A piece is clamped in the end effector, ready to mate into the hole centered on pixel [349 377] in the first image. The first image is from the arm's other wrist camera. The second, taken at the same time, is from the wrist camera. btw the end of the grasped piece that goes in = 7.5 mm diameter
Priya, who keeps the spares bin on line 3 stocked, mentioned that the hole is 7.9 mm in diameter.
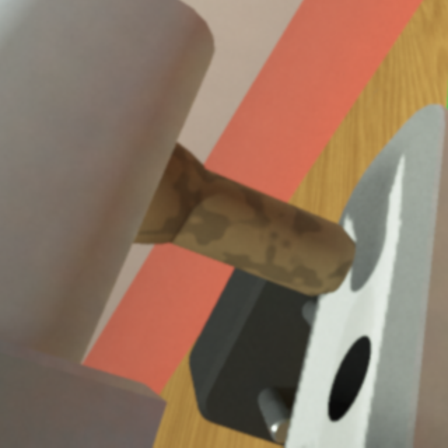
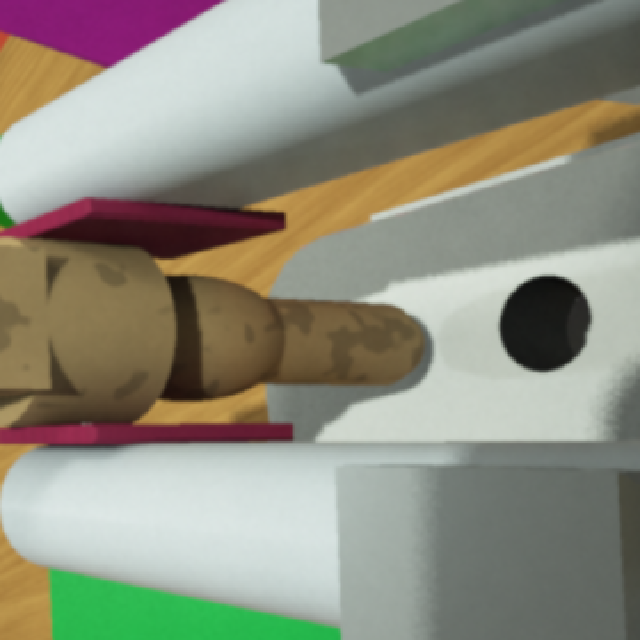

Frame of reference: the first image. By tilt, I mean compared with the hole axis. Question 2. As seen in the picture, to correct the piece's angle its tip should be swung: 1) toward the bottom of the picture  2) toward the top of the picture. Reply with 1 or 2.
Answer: 1
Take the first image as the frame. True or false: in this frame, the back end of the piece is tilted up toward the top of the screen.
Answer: False
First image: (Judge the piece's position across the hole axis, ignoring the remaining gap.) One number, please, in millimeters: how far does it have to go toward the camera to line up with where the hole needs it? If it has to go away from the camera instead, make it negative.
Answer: +7.3 mm
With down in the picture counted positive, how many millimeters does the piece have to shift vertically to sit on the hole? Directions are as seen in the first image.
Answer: 9.1 mm
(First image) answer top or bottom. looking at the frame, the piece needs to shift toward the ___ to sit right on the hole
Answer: bottom
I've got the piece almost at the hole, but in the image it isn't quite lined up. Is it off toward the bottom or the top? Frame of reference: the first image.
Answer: top
